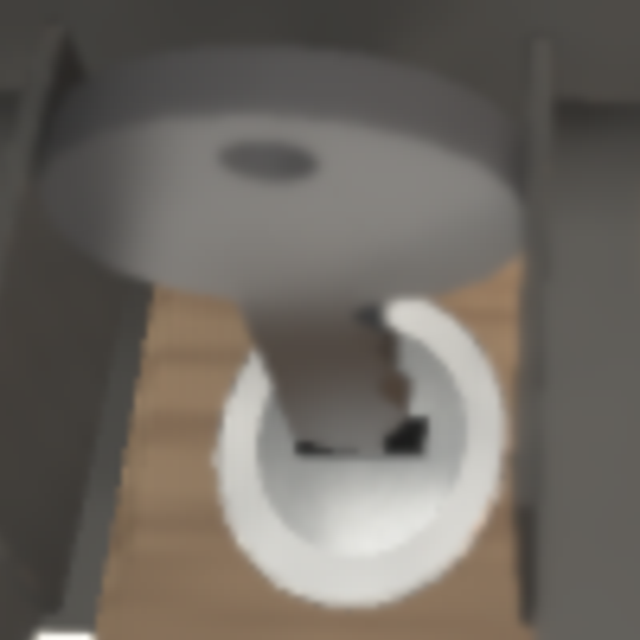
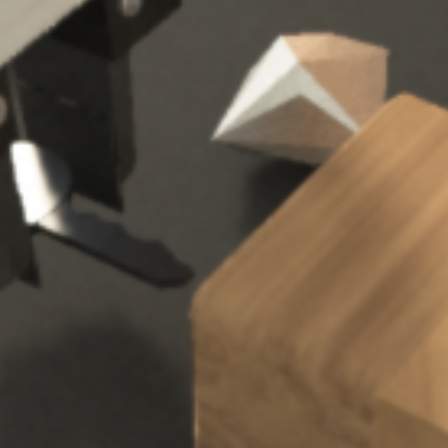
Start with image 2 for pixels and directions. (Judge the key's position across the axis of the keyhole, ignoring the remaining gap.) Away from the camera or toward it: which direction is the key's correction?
Away from the camera.

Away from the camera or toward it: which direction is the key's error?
Toward the camera.

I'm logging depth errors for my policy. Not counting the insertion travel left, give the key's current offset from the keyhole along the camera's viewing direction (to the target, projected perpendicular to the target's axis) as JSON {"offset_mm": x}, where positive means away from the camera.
{"offset_mm": -1}

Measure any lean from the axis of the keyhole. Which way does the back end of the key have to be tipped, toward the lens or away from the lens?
Toward the lens

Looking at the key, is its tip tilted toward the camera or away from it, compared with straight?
toward

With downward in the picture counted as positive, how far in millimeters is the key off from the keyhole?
-3 mm
